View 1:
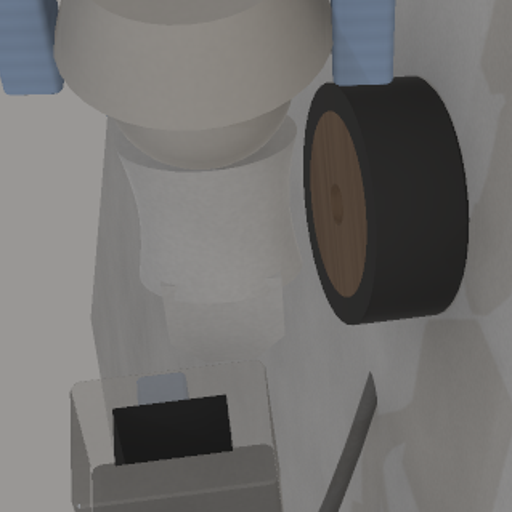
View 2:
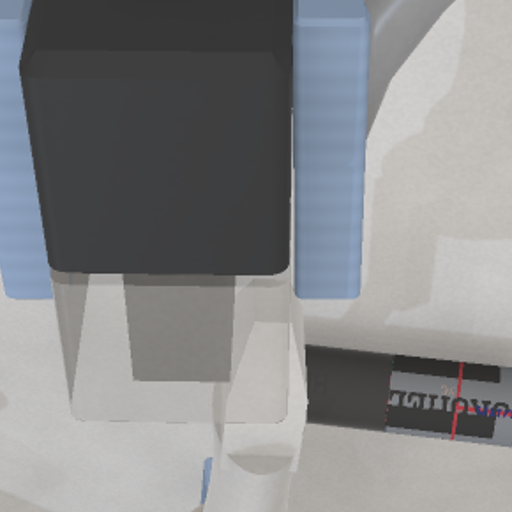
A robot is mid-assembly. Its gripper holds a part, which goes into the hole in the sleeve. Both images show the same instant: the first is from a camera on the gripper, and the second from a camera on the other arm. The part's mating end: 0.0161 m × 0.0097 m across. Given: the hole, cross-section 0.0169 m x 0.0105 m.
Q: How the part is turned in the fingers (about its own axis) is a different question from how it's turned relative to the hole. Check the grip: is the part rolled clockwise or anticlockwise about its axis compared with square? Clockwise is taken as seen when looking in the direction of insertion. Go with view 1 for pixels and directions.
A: anticlockwise

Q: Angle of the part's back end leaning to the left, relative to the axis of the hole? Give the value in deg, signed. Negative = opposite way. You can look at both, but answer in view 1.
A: 0

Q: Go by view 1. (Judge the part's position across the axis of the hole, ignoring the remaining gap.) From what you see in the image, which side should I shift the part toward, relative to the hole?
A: The left

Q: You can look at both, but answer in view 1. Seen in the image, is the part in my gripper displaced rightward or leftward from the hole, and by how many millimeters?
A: Rightward, 10.2 mm

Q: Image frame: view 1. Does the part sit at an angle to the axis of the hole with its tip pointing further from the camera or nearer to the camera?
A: further

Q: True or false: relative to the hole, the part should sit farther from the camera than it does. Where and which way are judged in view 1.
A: False

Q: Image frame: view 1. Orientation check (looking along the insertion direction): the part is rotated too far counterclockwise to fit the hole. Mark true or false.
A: False
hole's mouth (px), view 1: (171, 429)
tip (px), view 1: (230, 348)
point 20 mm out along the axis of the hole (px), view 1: (155, 339)
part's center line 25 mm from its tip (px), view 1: (217, 239)
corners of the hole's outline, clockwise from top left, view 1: (112, 408), (226, 394), (232, 451), (114, 466)
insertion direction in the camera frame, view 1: [0.06, 0.70, 0.71]
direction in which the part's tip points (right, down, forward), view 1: [0.04, 0.64, 0.77]
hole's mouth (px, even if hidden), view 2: (186, 326)
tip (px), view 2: (272, 300)
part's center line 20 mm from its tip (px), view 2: (258, 412)
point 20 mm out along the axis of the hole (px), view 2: (193, 443)
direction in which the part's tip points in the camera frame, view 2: [0.09, -0.64, -0.77]
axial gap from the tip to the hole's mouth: 5.3 mm
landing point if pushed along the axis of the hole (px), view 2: (272, 267)
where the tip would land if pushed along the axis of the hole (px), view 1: (233, 371)
